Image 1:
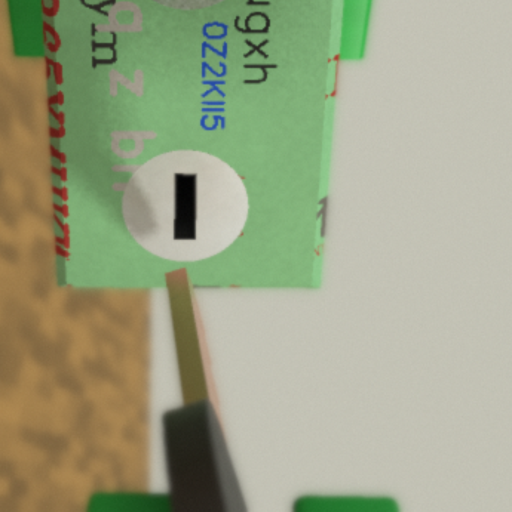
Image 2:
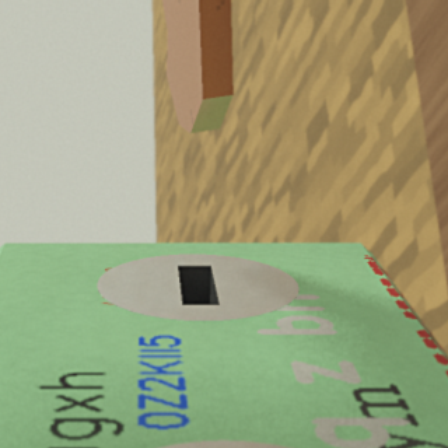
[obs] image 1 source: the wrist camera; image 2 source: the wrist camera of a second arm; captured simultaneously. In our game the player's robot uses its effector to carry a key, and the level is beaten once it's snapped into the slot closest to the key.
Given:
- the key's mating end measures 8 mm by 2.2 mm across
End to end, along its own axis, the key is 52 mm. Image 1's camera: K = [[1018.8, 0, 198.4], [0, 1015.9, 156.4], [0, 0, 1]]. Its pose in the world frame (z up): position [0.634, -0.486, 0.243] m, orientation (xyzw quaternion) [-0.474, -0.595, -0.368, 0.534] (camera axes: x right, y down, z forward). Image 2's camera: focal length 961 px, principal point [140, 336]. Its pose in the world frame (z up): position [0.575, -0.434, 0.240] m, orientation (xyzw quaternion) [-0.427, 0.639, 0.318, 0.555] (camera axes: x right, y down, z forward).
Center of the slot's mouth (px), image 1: [185, 207]
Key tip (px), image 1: [183, 291]
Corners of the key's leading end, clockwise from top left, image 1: [170, 284], [190, 278], [197, 298], [177, 304]
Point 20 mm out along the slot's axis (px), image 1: [186, 307]
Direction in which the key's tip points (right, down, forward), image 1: [-0.09, -0.32, 0.94]
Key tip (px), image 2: [199, 126]
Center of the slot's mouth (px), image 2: [197, 284]
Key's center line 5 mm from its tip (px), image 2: [196, 54]
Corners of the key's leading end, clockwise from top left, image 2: [179, 124], [207, 120], [219, 128], [190, 133]
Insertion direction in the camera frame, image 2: [0.00, 0.93, 0.38]
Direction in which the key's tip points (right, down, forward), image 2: [0.07, 0.88, 0.48]
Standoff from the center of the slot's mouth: 10.1 mm
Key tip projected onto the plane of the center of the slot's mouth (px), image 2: [196, 264]
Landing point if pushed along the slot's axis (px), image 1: [183, 242]

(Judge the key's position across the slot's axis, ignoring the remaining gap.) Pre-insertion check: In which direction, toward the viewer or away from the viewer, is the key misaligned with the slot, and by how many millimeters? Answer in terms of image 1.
Away from the viewer, 4.5 mm

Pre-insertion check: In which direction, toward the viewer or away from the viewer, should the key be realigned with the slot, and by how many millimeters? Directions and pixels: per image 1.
Toward the viewer, 4.5 mm

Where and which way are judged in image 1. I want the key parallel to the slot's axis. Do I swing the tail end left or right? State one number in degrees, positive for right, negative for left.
-4

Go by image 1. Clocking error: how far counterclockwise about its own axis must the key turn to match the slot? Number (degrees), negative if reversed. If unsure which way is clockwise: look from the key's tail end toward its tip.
-16

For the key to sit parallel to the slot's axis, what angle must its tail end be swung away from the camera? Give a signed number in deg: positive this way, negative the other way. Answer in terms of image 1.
6

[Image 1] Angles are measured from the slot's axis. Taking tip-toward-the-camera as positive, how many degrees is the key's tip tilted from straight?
-6 degrees

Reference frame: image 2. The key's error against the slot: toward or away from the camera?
Away

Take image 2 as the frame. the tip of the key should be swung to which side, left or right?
left

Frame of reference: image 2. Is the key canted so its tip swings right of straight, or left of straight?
Right

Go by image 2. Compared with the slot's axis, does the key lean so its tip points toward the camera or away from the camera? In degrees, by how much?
6° away

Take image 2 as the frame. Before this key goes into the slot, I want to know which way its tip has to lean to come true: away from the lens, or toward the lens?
Toward the lens
